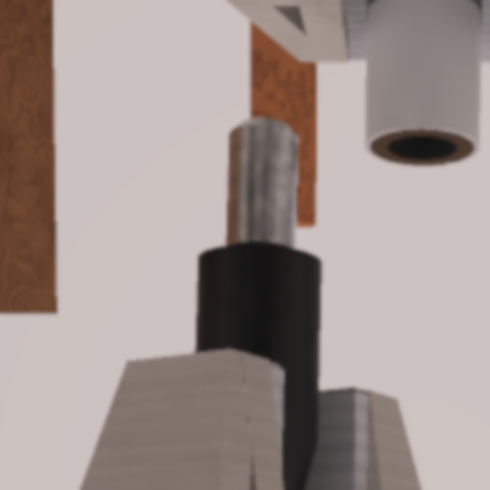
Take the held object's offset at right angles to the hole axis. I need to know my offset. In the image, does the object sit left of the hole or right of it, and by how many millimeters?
Left of it, 13.2 mm
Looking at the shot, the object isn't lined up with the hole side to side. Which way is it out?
Left
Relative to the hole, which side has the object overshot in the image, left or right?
Left
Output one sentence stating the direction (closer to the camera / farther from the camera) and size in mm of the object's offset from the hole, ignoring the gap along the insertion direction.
The object is 8.8 mm closer to the camera.
